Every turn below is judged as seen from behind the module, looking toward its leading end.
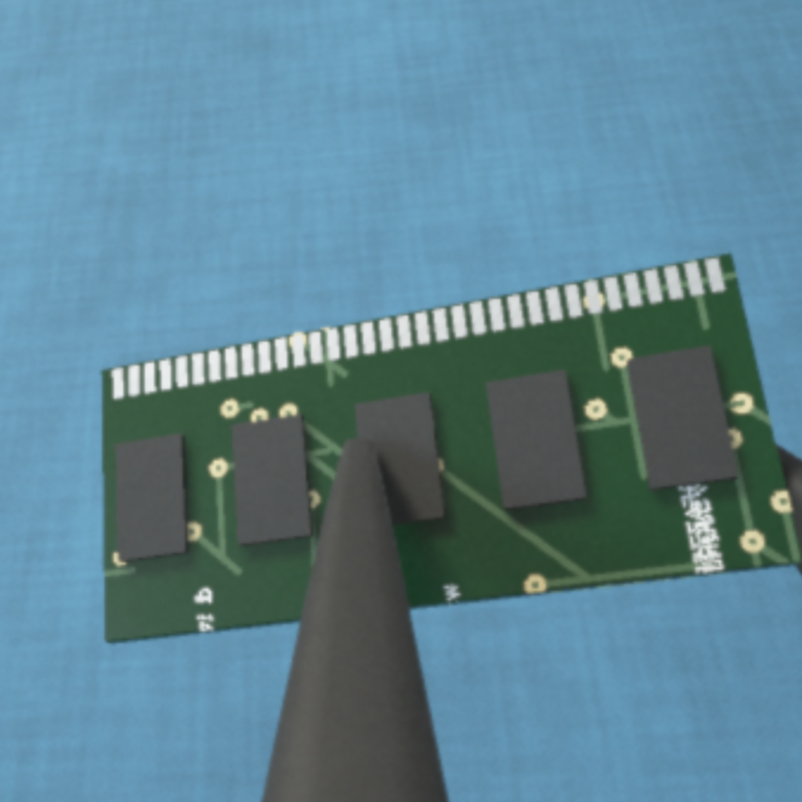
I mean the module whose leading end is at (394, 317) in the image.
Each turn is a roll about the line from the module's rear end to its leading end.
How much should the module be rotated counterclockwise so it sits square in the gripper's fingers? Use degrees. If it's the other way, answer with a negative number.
-17.7
